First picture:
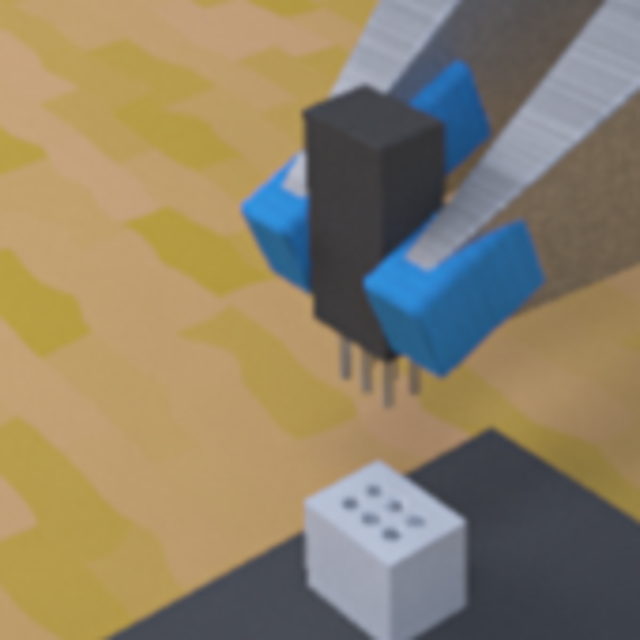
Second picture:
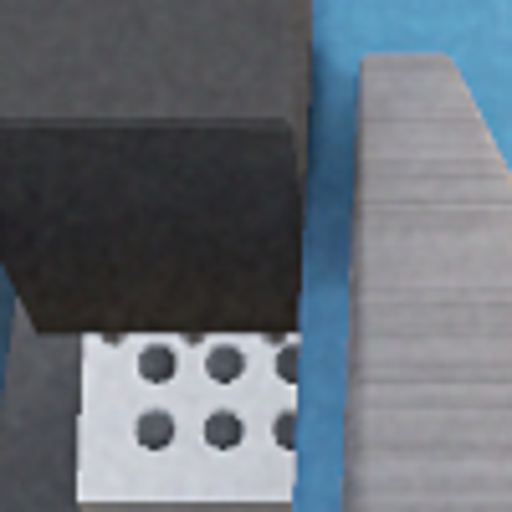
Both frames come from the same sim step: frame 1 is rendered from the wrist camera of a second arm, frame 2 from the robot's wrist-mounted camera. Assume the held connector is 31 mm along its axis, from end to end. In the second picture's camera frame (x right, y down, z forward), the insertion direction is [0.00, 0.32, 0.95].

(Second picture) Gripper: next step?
It's lined up and straight, so push it straight in.
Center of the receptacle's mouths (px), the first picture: [383, 511]
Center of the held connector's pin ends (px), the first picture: [379, 383]
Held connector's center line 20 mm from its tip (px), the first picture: [375, 217]
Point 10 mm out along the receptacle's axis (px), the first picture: [382, 439]
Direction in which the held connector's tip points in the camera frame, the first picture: [0.06, 0.81, 0.59]
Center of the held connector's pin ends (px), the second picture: [194, 293]
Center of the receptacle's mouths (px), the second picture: [223, 396]
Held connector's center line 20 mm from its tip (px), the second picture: [150, 133]
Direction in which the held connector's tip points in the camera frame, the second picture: [-0.01, 0.32, 0.95]
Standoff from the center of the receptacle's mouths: 17.4 mm
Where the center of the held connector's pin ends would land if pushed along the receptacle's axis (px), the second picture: [224, 394]
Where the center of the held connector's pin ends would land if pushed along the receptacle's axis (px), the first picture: [382, 511]
